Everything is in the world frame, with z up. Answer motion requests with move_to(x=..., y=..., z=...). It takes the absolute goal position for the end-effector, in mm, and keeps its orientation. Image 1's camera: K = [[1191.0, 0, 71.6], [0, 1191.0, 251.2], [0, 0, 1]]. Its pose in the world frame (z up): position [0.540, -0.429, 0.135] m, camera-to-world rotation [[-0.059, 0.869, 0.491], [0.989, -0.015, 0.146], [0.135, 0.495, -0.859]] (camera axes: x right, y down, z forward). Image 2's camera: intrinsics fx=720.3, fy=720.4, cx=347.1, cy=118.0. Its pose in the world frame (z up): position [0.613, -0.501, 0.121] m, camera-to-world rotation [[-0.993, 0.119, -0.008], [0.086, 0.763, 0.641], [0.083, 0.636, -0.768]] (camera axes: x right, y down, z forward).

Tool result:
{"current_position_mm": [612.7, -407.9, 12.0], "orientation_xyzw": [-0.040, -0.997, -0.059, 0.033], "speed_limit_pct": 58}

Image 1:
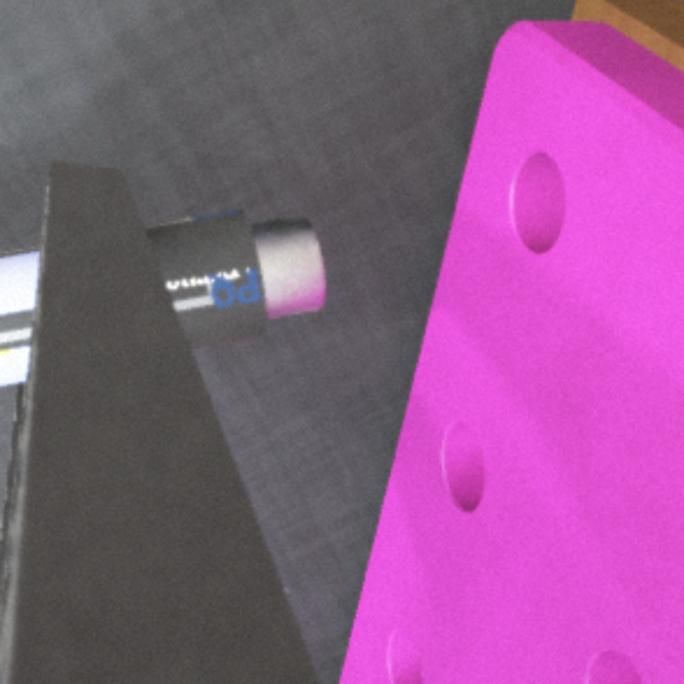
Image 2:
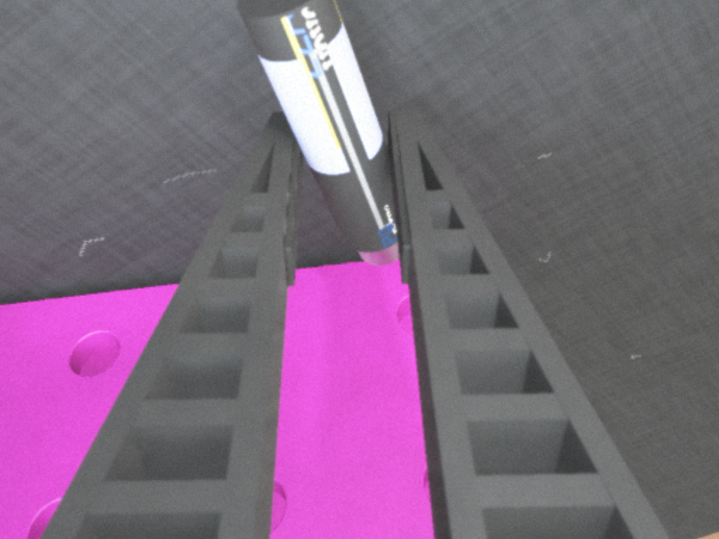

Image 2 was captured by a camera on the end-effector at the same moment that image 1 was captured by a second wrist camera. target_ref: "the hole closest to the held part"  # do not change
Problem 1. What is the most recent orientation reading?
[-0.040, -0.997, -0.059, 0.033]

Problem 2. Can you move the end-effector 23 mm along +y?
move_to(x=612.7, y=-384.9, z=12.0)

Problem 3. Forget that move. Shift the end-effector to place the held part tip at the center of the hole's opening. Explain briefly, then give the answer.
Now at [612.7, -407.9, 12.0]
Move by [-7.5, 25.6, 0.3]
x: 612.7 - 7.5 = 605.2
y: -407.9 + 25.6 = -382.3
z: 12.0 + 0.3 = 12.3
=> move_to(x=605.2, y=-382.3, z=12.3)
